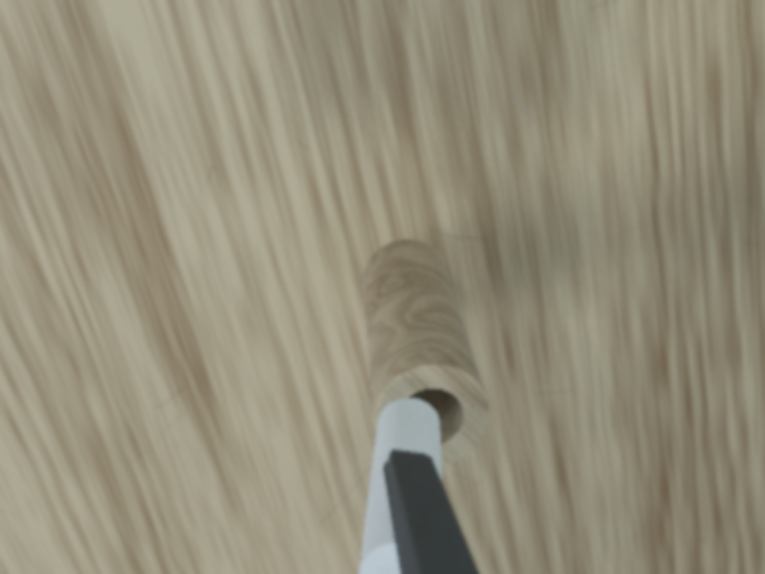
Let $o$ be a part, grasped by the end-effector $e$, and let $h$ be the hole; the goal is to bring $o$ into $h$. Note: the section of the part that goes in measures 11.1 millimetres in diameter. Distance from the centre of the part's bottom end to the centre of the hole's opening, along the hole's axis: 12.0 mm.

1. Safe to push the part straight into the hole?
No. Tilt the part's rear end 6° right and 4° toward the camera, pivoting on its tip. Shift the part 4.0 mm right and 5.6 mm away from the camera. Then guide it straight in.
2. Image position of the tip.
[408, 424]
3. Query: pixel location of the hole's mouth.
[431, 417]
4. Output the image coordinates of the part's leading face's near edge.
[403, 398]
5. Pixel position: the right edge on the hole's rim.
[463, 411]
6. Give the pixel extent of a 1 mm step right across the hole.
5.6
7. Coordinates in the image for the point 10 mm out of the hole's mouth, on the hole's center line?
[436, 443]
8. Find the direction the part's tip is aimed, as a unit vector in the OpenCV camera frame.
[0.13, -0.59, 0.80]
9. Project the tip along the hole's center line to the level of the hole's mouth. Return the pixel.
[404, 393]
